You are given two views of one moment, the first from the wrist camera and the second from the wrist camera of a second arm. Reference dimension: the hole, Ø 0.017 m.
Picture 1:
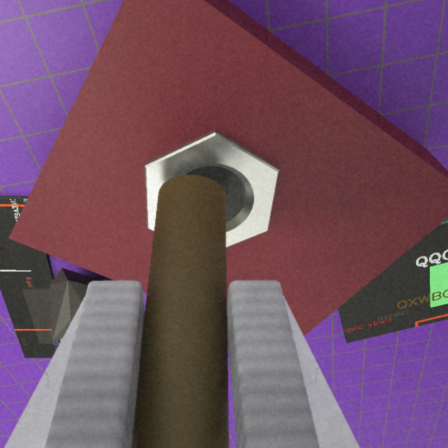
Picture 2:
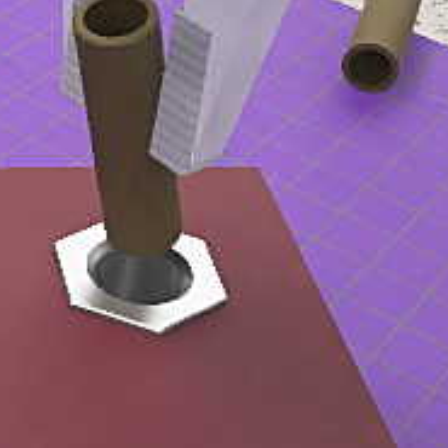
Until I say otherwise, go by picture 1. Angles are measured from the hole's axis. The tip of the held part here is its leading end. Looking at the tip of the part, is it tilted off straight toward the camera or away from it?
Toward
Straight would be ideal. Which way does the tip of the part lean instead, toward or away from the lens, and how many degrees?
Toward the lens, 17°
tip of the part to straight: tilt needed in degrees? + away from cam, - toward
+17°
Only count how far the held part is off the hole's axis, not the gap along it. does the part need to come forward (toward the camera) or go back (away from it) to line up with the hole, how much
back, 4.6 mm
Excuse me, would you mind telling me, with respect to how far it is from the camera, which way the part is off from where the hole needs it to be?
Too near the camera
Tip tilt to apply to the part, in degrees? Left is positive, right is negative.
+3°
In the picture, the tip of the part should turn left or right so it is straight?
left
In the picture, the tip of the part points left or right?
right
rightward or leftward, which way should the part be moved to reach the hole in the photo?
rightward
